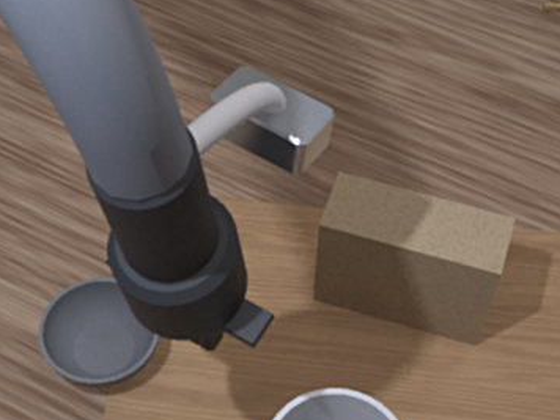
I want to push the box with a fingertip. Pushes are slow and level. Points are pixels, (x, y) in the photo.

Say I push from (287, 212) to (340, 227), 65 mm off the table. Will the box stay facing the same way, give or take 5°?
Yes.
